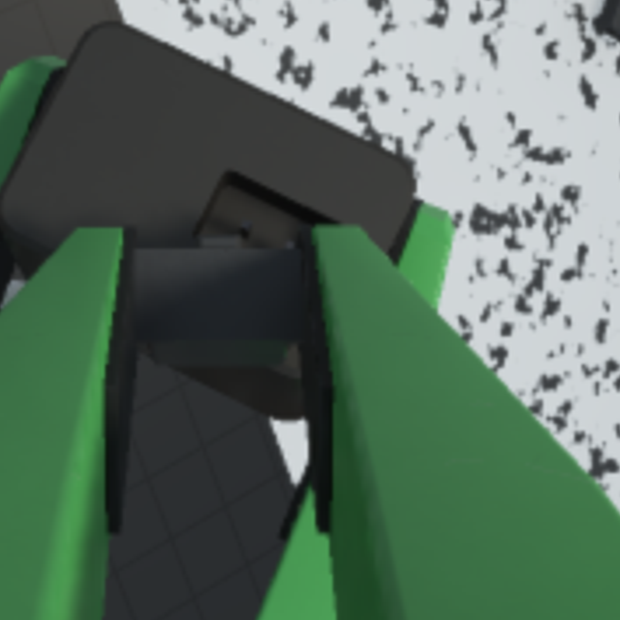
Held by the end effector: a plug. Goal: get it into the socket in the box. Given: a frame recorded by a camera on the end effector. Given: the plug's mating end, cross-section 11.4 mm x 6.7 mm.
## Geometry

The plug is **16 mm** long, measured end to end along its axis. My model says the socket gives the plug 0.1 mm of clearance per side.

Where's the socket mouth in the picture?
[268, 231]
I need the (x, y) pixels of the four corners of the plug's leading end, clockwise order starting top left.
[150, 287], [285, 287], [286, 365], [150, 366]
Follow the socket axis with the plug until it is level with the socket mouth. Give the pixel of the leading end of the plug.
[218, 330]
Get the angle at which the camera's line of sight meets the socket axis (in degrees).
11.9 degrees
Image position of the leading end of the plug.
[218, 326]
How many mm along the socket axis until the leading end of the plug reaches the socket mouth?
Hard to tell when looking along the axis: about 0 to 16 mm. A side view would help.
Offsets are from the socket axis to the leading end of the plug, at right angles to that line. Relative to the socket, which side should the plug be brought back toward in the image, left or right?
Right
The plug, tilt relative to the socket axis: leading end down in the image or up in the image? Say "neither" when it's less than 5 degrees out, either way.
neither
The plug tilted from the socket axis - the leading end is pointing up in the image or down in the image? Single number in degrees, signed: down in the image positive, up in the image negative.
0.0
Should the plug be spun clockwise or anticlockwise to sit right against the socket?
clockwise
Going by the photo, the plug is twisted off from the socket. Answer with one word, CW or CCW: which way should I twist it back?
CW
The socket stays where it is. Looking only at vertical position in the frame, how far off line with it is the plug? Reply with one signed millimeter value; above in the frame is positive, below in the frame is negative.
-9 mm
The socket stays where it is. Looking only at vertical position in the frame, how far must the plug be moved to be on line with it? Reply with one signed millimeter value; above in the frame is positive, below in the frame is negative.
+9 mm
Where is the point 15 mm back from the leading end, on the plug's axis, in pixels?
[218, 295]
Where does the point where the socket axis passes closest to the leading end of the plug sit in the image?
[268, 226]
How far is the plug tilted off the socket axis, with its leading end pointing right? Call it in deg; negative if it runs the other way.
0.0
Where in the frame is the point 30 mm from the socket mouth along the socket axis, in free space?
[278, 145]
